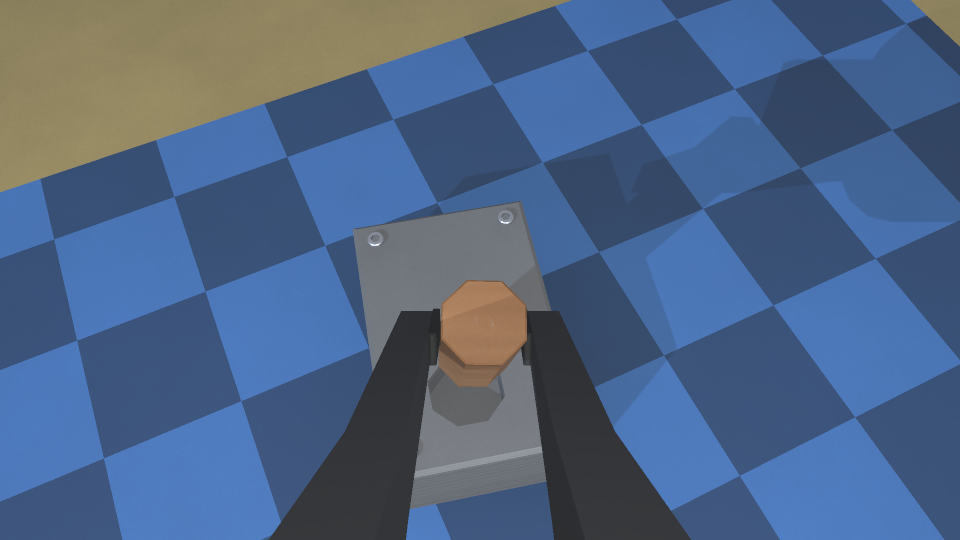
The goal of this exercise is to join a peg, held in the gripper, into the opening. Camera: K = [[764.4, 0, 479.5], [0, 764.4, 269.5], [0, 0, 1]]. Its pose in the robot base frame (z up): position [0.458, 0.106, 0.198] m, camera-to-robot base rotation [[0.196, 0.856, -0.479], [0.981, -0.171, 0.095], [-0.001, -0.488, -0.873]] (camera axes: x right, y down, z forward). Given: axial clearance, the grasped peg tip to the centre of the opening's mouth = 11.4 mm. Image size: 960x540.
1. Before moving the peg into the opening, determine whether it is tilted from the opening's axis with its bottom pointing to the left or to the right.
Left
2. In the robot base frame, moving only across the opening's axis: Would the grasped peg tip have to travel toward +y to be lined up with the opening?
No
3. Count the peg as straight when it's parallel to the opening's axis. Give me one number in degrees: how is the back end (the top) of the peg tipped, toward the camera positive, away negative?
+15°
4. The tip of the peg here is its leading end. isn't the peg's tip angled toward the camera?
no
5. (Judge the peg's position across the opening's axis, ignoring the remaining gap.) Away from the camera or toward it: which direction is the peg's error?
Away from the camera.
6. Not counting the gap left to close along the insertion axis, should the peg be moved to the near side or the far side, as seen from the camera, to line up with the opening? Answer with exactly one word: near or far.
near
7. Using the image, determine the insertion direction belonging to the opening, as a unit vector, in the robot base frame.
[0.00, 0.00, -1.00]
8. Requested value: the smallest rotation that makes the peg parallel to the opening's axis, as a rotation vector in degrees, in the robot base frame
[1, -15, 0]
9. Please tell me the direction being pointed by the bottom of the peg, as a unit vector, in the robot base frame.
[-0.26, -0.01, -0.97]
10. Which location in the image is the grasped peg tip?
(472, 352)
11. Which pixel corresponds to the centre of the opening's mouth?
(466, 388)
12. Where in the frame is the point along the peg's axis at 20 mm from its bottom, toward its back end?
(478, 337)
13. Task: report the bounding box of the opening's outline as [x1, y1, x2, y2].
[428, 353, 504, 425]
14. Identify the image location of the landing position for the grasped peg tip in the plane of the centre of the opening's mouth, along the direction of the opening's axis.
(473, 371)
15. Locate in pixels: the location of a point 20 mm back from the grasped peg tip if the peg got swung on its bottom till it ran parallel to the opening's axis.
(472, 312)
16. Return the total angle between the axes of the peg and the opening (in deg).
15
